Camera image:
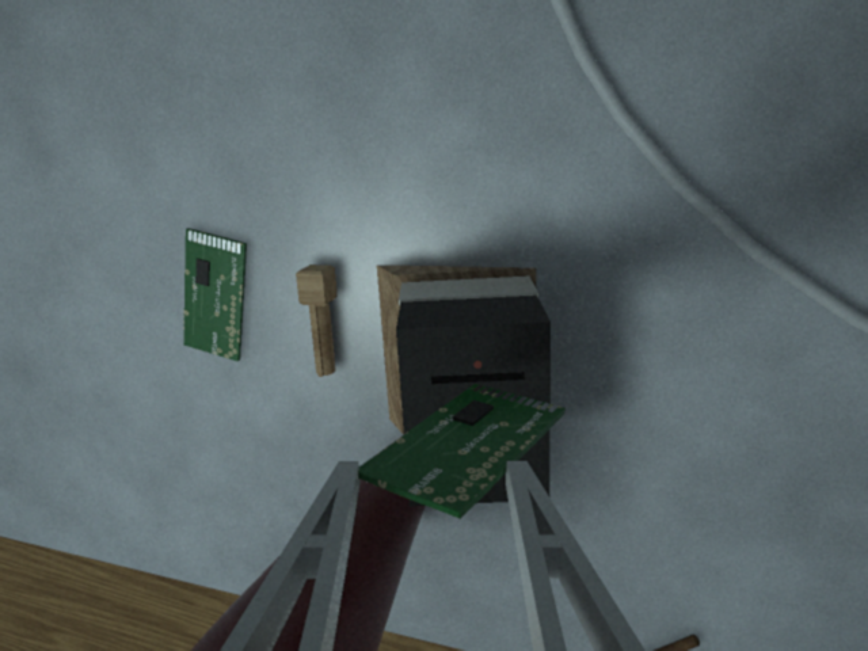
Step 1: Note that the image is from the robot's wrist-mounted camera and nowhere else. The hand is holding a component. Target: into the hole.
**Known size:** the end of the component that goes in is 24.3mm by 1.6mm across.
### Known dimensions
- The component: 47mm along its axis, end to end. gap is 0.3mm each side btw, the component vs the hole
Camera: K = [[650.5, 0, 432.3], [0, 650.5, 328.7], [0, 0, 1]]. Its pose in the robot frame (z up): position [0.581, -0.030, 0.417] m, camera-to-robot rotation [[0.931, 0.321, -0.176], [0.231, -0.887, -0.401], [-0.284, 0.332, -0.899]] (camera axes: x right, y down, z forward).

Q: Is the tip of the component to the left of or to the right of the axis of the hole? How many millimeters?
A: Right, 9 mm
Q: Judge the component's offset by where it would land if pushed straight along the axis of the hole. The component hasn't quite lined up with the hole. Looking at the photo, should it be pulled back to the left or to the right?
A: It should be pulled back to the left.
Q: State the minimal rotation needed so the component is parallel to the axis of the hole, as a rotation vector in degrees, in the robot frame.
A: [-9, 32, 0]
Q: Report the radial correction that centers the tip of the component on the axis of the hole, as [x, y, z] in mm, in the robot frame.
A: [-8.1, -2.9, 2.5]
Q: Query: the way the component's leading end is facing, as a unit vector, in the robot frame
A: [0.28, 0.08, -0.96]
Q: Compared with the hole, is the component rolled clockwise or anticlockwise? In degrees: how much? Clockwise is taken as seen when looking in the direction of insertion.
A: Clockwise, 3.1°
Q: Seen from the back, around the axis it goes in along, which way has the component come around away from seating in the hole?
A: Clockwise
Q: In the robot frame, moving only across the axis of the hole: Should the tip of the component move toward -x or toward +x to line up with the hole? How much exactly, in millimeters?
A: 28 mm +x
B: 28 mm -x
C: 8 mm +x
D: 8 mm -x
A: D
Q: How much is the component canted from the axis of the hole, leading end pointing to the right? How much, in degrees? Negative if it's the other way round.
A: 32.8
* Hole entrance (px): (478, 378)
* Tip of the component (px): (518, 397)
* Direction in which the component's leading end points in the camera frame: [0.55, -0.29, 0.78]
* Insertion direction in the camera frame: [0.00, -0.33, 0.94]
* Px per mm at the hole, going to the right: 3.8
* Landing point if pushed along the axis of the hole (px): (512, 375)
